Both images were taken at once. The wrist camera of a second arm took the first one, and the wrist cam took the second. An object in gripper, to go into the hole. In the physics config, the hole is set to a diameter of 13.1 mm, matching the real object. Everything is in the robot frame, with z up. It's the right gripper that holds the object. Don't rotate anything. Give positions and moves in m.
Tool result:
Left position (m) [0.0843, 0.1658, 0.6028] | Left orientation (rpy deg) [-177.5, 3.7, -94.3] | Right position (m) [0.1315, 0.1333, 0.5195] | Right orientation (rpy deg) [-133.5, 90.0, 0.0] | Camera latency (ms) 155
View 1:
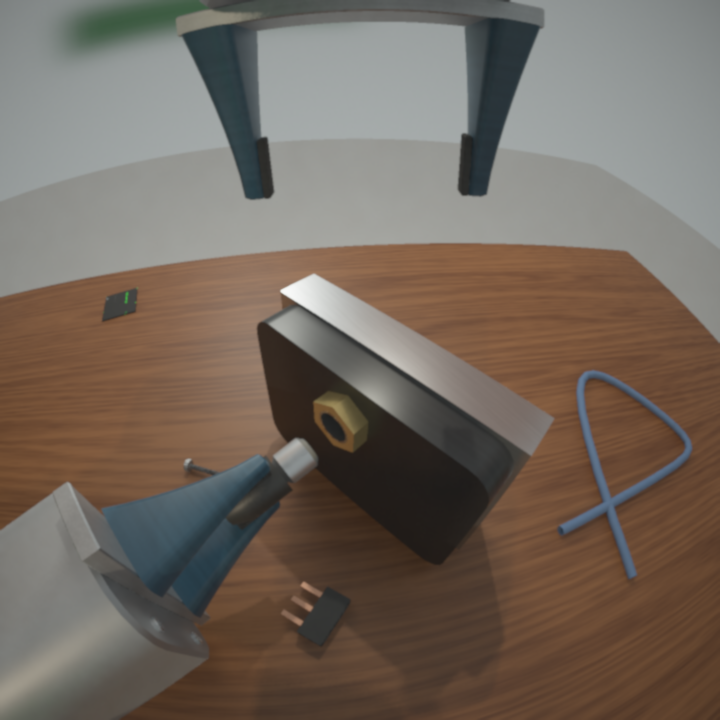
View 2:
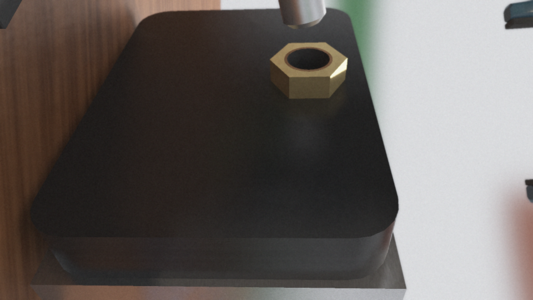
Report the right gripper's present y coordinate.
0.1333 m
